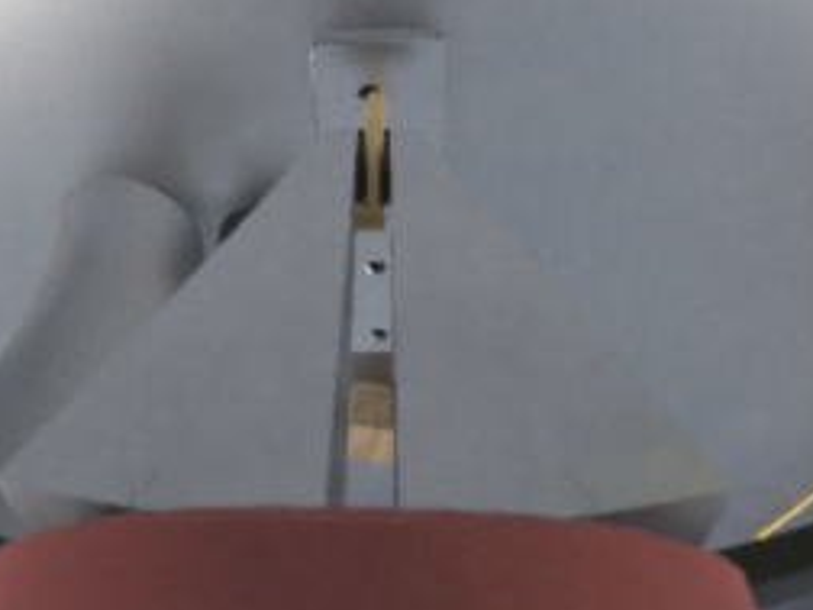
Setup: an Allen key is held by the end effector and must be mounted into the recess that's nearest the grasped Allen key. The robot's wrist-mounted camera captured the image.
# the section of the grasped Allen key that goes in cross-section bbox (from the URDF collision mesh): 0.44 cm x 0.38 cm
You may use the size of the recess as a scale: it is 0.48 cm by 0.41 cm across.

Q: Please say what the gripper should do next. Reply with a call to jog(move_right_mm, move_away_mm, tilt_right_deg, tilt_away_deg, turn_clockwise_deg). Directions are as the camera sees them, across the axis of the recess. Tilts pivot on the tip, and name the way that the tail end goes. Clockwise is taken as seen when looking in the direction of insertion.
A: jog(-1.7, -0.2, 0, -1, -2)

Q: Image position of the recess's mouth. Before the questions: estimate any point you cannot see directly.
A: x=368, y=94

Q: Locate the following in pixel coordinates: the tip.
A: x=376, y=98

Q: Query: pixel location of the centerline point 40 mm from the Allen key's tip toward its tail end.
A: x=373, y=202

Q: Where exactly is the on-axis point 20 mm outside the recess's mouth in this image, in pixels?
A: x=367, y=139

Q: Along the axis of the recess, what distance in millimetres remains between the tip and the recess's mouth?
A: 1 mm

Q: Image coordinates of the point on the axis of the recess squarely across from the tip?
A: x=368, y=96

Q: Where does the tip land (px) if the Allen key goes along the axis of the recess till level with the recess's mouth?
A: x=376, y=95

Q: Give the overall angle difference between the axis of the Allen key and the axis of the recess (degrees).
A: 1°
